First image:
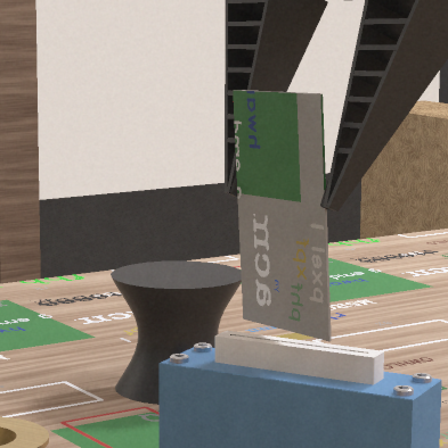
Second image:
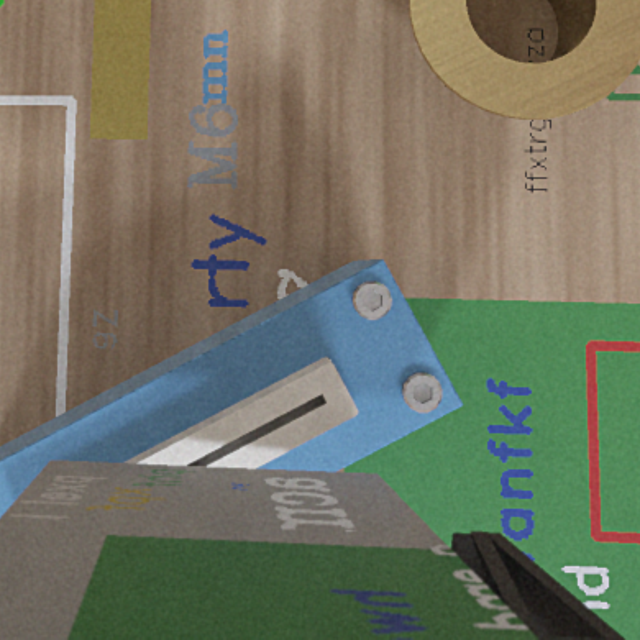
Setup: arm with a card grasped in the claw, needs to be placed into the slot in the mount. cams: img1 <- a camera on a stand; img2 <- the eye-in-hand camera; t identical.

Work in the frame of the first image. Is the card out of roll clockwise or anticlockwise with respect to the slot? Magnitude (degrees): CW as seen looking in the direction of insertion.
29.6° clockwise
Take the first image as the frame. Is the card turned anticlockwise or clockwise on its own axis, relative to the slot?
Clockwise
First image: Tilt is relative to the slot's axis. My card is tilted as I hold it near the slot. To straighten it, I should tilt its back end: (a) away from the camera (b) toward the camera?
b
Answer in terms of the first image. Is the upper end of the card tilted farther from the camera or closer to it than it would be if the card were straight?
farther
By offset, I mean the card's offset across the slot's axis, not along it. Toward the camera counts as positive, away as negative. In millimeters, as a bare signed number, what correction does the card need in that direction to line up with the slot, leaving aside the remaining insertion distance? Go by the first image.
3.4
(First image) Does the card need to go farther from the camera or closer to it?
Closer to the camera, by 3.4 mm.
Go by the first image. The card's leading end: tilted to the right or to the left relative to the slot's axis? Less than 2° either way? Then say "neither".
Right
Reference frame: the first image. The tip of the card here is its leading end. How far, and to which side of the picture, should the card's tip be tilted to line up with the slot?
3.2° to the left
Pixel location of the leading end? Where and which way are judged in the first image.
[285, 329]
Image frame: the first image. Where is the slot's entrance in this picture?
[298, 343]
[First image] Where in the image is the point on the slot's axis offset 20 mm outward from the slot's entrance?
[299, 289]
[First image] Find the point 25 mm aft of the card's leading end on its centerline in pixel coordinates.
[282, 261]
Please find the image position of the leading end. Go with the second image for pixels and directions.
[213, 469]
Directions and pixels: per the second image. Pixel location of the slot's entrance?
[181, 473]
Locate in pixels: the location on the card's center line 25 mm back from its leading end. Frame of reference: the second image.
[215, 501]
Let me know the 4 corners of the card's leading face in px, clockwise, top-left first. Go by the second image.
[59, 460], [368, 472], [368, 478], [58, 465]
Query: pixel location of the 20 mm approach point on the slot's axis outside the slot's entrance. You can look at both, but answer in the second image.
[171, 501]
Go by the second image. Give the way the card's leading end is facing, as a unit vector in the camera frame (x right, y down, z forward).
[0.02, 0.15, 0.99]
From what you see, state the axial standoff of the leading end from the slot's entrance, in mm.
4.1
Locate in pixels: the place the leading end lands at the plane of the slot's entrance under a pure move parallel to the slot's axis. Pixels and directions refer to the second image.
[214, 464]
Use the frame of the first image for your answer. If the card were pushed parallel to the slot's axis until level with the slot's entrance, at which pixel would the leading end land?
[285, 340]
